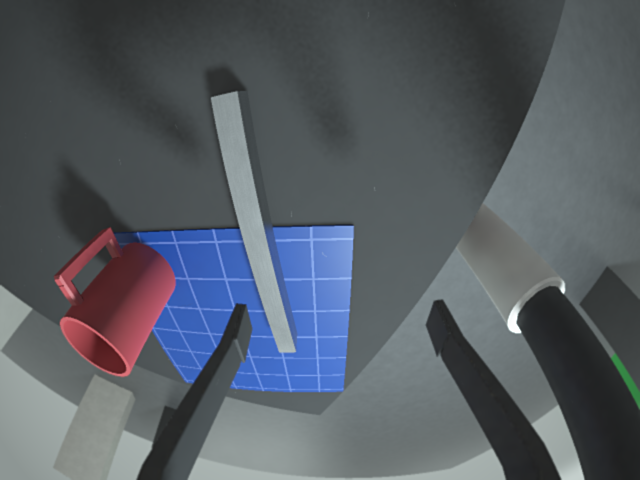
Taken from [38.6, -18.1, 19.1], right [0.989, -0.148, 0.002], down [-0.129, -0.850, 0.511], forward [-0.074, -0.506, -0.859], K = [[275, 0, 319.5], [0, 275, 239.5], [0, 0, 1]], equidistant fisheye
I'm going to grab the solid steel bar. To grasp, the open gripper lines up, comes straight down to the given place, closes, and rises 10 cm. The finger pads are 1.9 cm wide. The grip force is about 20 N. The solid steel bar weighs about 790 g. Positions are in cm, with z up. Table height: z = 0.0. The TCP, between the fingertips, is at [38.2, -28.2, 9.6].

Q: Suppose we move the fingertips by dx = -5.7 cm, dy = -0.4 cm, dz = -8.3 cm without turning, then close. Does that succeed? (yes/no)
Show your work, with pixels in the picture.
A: Open fingertips: [207, 249] and [322, 248]
Their height above the table: 1.3 cm
Way in: clear.
The fingers overlap it by 1.2 cm from their tips.
Width at the pads: 1.8 cm
Once gripped, the pads press on it about 5° from head-on.
Weight: about 790 g
Center of mass: [262, 248], 0.1 cm horizontally from the middle of where it's gripped
The pads can hold that.
Answer: yes

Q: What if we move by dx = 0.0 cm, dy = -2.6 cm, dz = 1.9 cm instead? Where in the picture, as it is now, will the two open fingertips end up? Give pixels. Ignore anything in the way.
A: [259, 374] and [432, 367]

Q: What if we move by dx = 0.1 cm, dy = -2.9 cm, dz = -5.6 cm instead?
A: [278, 287] and [404, 285]

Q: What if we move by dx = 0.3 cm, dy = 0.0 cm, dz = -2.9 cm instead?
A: [264, 280] and [419, 277]

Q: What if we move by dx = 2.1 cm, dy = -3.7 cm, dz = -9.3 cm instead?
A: [307, 264] and [414, 262]
